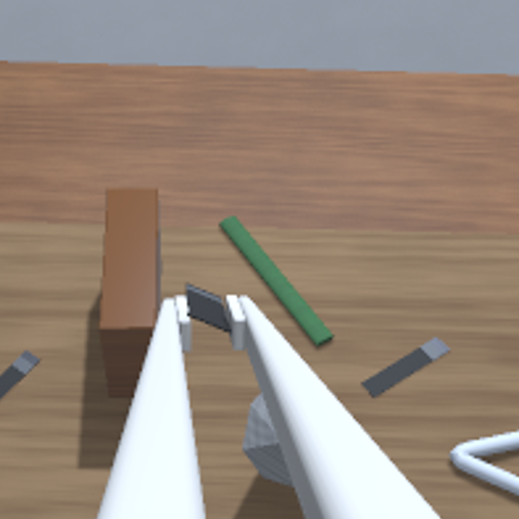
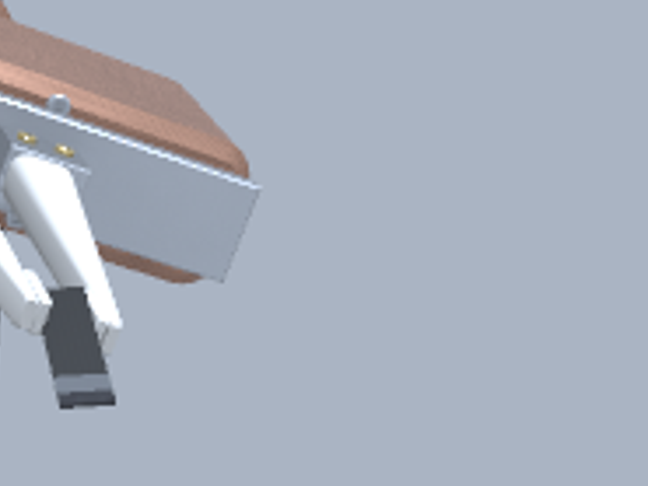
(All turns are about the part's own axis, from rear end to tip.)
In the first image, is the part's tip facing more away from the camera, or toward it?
Away

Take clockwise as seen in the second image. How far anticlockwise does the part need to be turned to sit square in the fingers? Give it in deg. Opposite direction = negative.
-24

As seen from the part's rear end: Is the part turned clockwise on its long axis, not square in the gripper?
Yes
